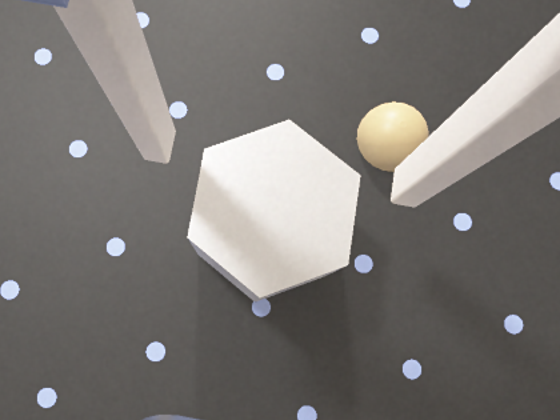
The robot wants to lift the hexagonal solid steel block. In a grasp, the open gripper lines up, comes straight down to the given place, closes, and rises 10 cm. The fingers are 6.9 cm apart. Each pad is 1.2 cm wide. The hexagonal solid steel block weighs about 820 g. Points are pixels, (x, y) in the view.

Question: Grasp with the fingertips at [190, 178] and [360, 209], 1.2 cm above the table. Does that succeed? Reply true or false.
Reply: true
